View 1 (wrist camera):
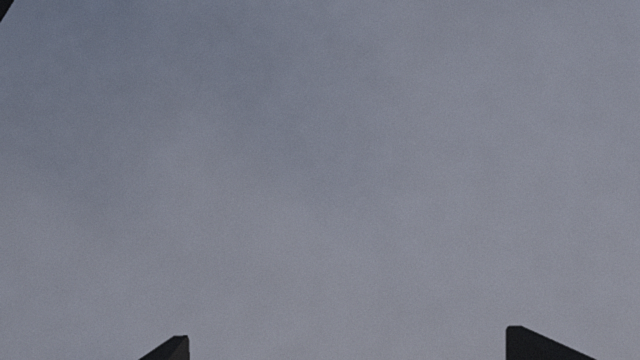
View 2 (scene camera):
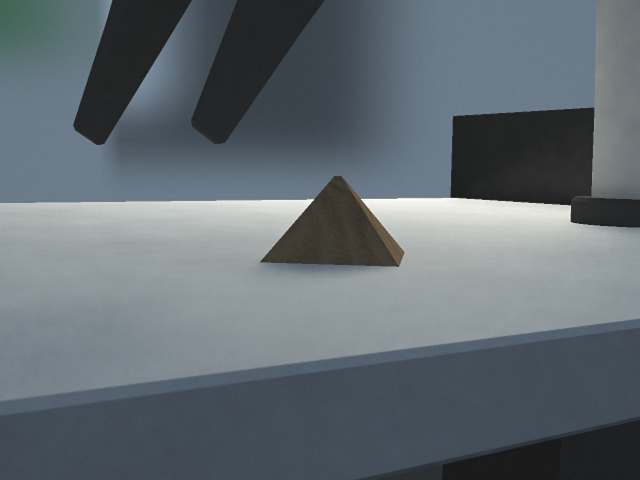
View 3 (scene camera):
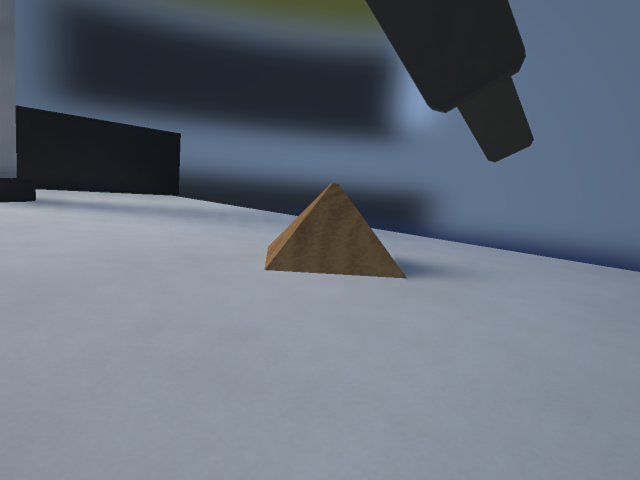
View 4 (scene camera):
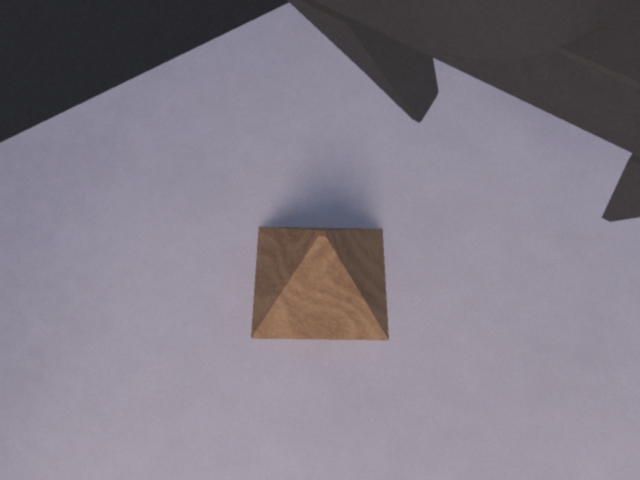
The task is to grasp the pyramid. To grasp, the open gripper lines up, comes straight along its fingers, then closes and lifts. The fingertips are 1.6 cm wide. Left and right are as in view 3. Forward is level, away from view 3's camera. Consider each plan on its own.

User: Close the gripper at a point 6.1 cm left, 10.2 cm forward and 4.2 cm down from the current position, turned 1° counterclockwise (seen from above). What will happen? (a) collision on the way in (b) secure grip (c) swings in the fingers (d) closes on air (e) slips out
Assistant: e

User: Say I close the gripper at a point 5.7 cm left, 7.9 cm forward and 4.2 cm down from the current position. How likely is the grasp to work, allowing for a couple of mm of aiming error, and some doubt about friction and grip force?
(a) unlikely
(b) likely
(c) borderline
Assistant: a

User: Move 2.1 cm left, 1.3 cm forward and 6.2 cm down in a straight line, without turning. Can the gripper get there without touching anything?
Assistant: No.

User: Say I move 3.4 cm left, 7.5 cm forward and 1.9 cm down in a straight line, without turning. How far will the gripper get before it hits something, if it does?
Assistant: All the way
